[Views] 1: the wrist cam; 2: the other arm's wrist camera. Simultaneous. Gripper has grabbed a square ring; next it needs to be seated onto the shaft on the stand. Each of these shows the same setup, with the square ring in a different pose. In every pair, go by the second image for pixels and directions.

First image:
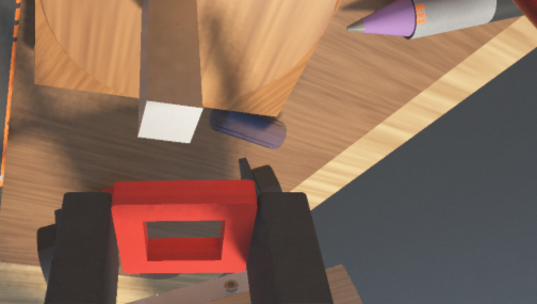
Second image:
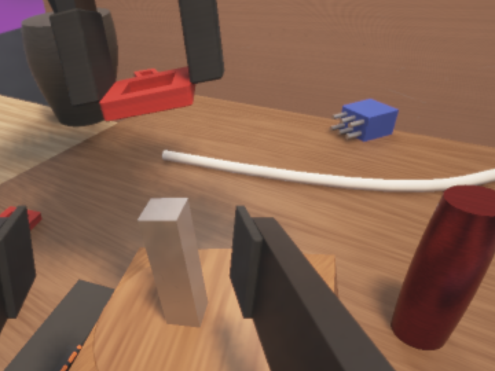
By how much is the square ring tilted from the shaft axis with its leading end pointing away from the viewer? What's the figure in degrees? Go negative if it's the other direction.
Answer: -2.5

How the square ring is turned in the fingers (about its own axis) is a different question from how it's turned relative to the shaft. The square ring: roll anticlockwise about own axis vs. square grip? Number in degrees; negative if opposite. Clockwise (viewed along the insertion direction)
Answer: 1.7

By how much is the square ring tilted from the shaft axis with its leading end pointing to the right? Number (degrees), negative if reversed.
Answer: 0.1

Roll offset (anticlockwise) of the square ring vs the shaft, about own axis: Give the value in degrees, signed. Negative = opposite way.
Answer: 13.2

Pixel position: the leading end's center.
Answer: [153, 101]

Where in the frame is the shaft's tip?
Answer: [163, 208]

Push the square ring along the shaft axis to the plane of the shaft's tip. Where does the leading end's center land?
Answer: [173, 193]

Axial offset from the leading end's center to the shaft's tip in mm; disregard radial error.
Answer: 28.6 mm

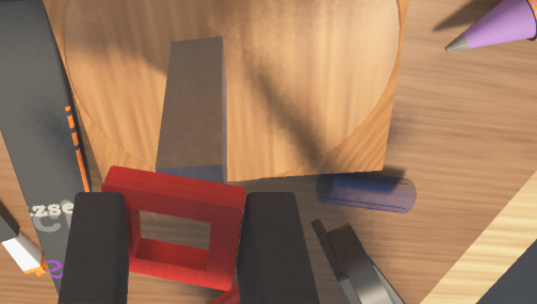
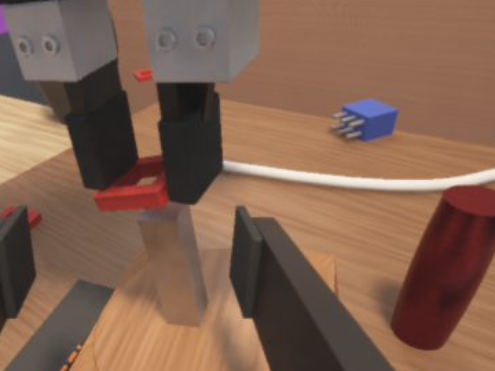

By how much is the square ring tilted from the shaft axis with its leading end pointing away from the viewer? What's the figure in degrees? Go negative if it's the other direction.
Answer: -4.5

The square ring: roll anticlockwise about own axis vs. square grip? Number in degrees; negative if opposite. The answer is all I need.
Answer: 0.2

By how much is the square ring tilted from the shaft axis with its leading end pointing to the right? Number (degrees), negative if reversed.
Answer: 8.2

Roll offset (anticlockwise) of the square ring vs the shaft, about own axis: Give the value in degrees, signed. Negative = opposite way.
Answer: -9.2

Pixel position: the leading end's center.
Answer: [149, 188]

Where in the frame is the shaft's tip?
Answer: [163, 208]

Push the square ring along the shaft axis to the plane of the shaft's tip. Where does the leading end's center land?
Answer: [154, 209]

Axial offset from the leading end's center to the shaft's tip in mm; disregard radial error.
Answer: 7.1 mm
